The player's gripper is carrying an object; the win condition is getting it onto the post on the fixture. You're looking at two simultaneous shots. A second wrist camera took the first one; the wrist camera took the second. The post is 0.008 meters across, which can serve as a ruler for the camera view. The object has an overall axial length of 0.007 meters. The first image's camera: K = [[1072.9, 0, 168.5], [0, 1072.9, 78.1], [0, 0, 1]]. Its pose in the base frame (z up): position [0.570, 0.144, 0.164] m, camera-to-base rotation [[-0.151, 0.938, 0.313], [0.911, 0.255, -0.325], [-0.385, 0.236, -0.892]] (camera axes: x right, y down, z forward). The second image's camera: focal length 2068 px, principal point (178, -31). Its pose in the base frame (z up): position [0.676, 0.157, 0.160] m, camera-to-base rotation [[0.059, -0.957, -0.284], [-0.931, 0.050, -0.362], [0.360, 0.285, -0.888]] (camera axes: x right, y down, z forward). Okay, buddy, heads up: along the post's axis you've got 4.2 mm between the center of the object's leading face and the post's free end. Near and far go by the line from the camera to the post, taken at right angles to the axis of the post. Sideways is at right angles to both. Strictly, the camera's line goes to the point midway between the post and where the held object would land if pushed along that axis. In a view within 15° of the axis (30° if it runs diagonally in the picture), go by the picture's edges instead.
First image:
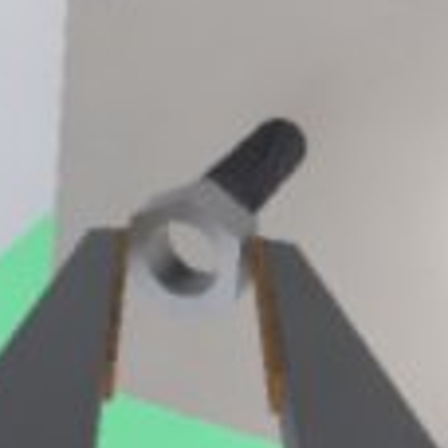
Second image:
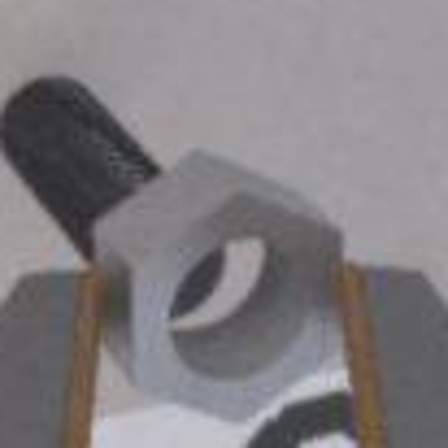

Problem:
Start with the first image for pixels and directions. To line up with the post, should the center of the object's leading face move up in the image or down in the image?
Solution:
Up

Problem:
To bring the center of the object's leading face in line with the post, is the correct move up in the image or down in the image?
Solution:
Up
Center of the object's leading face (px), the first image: (203, 236)
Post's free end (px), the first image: (218, 205)
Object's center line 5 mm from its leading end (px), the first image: (187, 253)
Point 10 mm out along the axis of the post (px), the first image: (187, 237)
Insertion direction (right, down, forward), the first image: [0.38, -0.24, 0.89]
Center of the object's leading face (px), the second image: (196, 261)
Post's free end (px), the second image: (170, 267)
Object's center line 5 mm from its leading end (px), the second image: (228, 297)
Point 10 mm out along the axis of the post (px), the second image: (232, 339)
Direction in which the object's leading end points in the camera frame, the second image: [-0.36, -0.29, 0.89]
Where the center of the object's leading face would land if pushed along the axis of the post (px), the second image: (170, 232)
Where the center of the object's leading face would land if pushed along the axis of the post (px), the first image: (216, 223)
